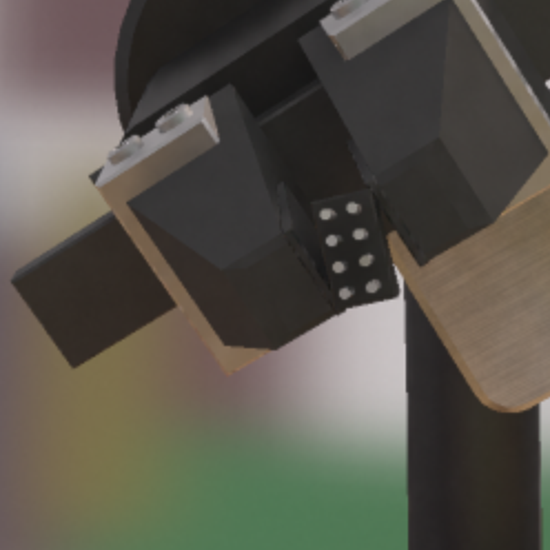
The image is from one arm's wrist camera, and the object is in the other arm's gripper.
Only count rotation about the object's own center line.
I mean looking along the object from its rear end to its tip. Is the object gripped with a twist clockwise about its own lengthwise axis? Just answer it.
no
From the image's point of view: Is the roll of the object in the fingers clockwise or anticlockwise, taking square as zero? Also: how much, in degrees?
clockwise, 18°
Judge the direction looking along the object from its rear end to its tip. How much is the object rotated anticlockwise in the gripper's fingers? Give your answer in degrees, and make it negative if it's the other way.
18
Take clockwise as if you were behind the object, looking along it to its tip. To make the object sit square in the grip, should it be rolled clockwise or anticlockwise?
clockwise
